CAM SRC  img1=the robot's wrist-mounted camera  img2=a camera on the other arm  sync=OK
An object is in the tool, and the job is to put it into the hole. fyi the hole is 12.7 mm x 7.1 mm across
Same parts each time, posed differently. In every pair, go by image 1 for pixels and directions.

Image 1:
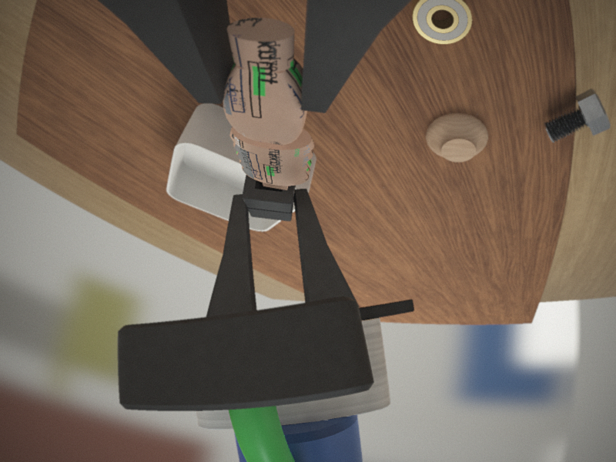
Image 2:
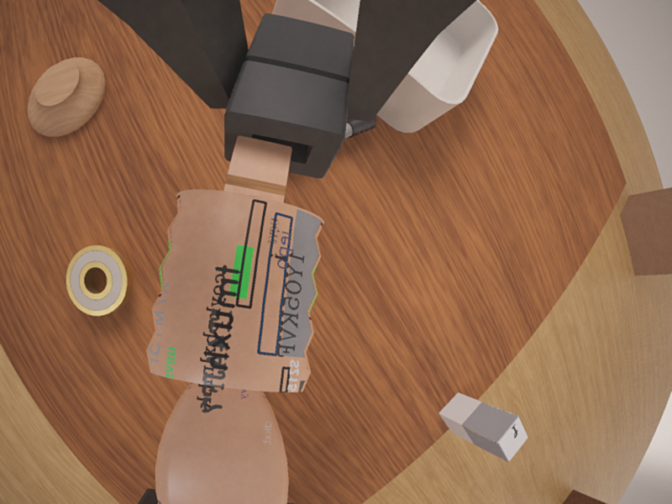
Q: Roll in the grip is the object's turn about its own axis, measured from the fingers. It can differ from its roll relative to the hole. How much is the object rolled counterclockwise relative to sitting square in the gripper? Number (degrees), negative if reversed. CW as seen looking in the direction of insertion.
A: -3.8

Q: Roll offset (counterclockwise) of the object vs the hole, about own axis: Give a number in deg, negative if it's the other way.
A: -3.5

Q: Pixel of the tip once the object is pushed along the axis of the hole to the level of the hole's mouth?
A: [276, 183]

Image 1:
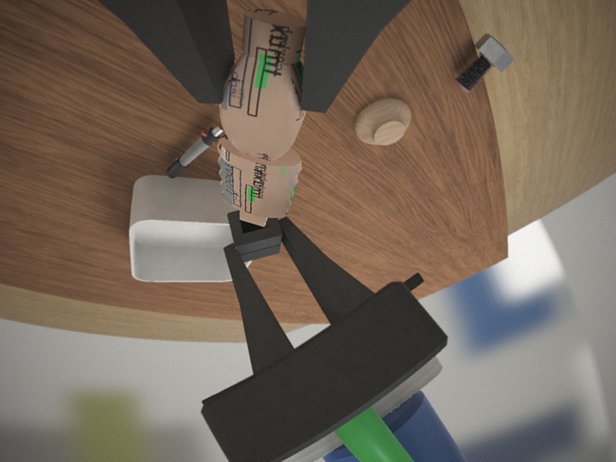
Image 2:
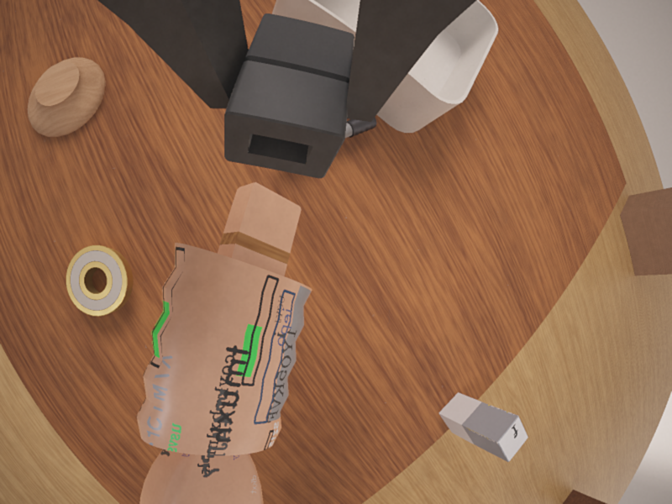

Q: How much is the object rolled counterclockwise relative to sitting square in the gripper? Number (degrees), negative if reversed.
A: -8.2

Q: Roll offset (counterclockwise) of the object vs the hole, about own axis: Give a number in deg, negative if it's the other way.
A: -32.2

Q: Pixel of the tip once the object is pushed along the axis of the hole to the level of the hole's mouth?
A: [255, 227]
